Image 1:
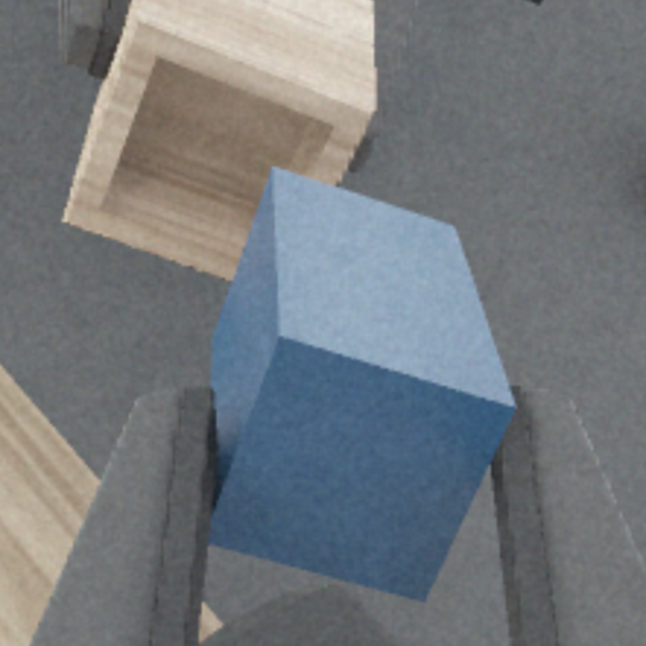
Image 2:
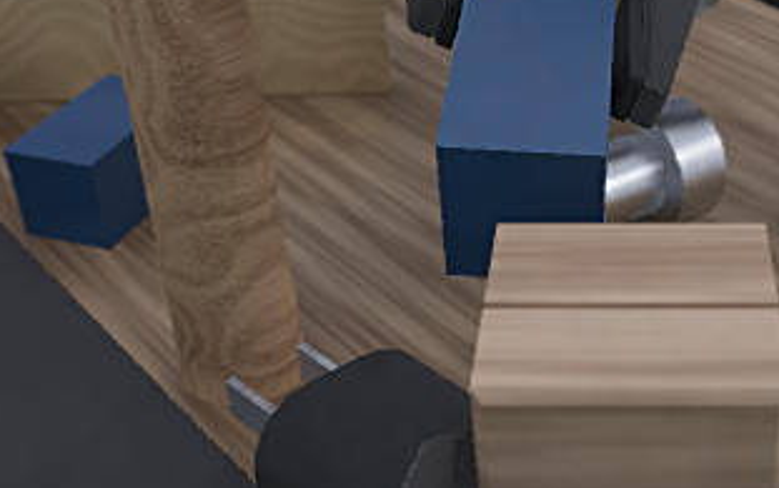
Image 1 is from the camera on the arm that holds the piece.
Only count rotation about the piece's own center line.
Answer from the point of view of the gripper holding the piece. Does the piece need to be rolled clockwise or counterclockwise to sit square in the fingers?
counterclockwise

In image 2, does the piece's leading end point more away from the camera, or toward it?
toward

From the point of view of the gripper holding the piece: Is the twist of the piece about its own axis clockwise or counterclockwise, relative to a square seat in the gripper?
clockwise

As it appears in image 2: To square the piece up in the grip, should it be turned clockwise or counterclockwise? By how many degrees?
clockwise, 20 degrees

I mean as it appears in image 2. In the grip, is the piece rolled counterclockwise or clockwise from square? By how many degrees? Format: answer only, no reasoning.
counterclockwise, 20 degrees

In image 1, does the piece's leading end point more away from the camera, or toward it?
away
